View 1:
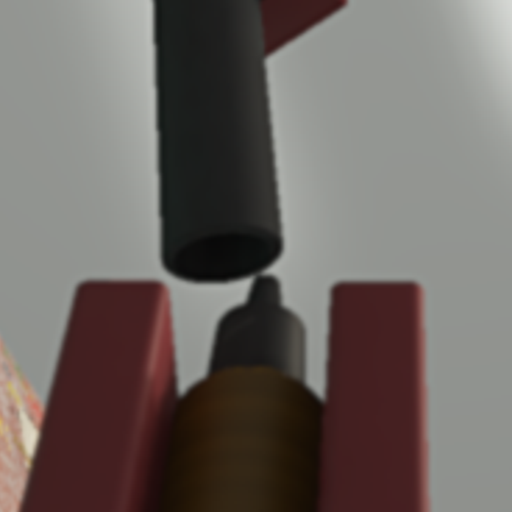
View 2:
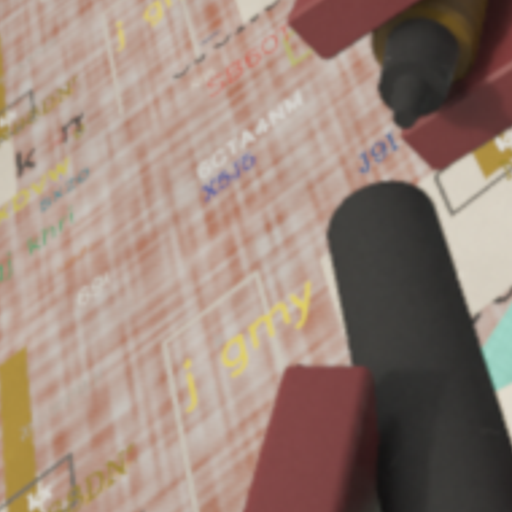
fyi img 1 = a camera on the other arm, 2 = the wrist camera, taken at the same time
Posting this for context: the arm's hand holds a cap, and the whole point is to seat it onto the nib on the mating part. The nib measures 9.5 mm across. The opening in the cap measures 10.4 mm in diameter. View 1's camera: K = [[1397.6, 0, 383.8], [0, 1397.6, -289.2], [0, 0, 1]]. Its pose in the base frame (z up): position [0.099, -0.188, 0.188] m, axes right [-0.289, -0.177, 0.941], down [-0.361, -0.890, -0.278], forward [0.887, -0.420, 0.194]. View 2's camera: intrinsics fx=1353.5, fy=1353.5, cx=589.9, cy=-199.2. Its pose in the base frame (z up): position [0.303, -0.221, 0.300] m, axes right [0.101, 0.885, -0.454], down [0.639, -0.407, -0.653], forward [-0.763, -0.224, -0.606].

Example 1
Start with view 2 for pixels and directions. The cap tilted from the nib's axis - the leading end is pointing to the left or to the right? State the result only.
Left
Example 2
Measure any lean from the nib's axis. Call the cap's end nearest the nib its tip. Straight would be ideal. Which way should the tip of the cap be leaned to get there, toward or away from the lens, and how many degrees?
Toward the lens, 9°
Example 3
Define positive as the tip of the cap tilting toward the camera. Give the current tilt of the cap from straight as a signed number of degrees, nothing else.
-9
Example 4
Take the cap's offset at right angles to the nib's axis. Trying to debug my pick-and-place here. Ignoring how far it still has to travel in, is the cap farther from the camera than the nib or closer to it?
Farther
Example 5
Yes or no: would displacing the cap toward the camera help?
Yes
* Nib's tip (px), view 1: x=266, y=284
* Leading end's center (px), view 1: x=222, y=257
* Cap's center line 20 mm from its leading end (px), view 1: x=212, y=90
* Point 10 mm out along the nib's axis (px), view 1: x=274, y=207
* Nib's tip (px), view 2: x=404, y=120
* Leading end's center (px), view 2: x=382, y=226
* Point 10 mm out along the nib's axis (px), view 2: x=389, y=175
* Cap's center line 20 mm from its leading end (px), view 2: x=414, y=346
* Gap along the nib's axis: 9 mm
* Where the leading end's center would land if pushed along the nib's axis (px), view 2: x=396, y=173
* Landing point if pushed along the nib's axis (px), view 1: x=212, y=328
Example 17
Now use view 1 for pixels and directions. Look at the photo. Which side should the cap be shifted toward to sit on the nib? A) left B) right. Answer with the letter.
B
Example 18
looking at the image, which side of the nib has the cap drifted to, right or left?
left
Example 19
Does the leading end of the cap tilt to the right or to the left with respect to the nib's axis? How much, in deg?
Right, 11°
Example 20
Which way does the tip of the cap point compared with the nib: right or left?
Right
